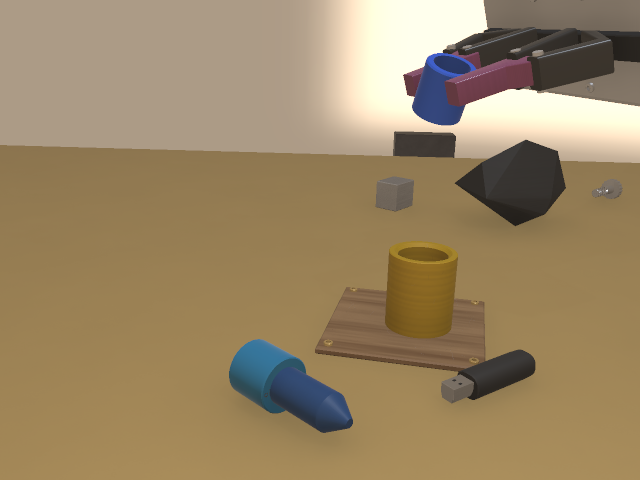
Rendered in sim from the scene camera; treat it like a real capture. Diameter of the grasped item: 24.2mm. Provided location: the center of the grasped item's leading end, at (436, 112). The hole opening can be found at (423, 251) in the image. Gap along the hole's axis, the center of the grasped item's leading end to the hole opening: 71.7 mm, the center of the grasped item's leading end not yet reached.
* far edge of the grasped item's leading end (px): (439, 101)
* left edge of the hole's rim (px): (398, 249)
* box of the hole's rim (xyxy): [398, 243, 448, 260]
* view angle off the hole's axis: 71 degrees
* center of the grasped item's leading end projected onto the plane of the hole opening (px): (425, 252)
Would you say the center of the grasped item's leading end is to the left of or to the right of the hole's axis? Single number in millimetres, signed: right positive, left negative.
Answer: 1.1
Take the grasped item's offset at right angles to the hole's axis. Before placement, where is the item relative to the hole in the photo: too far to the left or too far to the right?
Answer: It's too far to the right.
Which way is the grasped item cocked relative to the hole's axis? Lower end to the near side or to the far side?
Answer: far side
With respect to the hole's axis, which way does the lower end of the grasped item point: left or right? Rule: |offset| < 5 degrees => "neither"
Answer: left
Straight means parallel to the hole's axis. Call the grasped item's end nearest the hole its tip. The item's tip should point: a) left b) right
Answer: b
